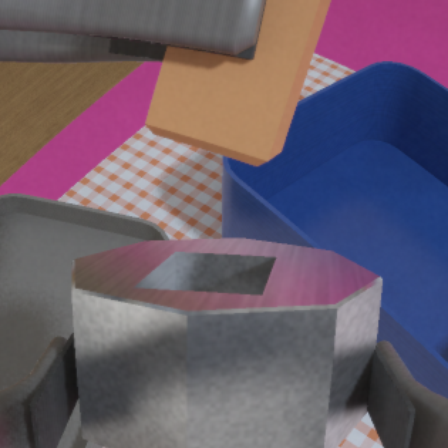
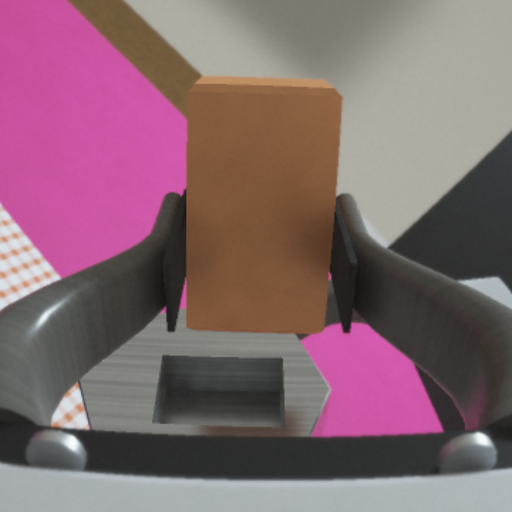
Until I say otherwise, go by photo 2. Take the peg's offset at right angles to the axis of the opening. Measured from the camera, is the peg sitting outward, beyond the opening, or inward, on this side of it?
Outward
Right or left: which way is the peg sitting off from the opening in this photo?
right
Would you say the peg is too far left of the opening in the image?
No
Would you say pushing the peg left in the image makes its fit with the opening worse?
No
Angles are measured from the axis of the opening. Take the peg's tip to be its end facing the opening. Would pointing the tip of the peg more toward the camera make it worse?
Yes
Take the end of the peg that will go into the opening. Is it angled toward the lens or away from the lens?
Toward the lens
